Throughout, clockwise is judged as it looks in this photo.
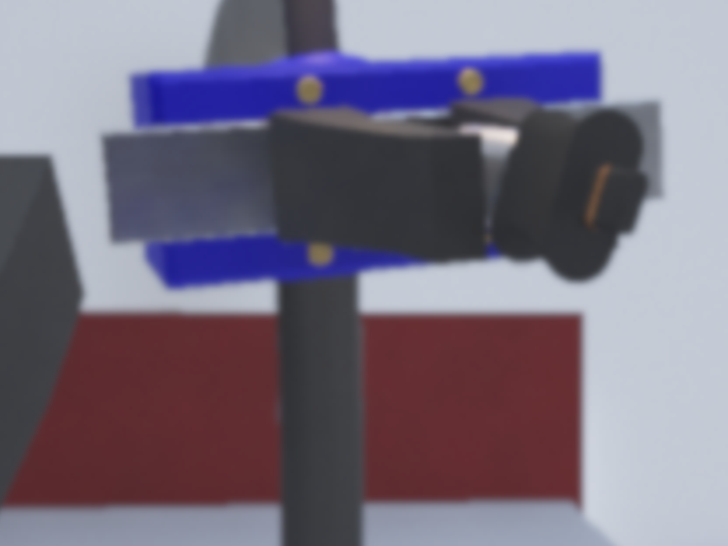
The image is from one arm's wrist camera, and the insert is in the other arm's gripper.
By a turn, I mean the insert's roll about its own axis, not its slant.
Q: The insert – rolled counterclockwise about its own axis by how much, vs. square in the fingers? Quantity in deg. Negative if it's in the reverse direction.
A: -20.0
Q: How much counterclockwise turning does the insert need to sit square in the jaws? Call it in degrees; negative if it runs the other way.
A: +20.0
